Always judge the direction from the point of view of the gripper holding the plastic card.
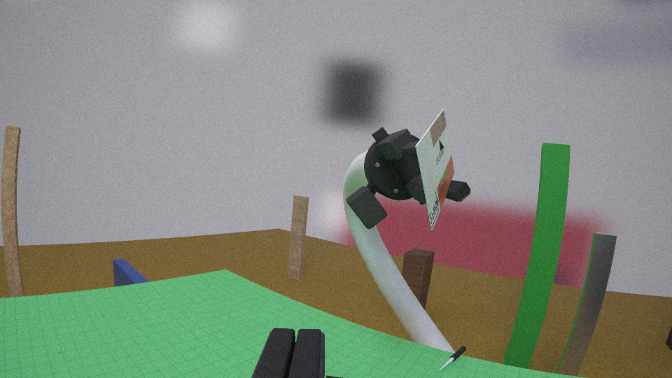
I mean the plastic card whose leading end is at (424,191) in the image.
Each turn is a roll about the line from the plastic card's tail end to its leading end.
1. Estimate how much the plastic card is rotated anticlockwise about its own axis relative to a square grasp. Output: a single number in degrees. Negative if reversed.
24
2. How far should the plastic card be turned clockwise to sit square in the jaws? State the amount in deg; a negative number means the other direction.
24
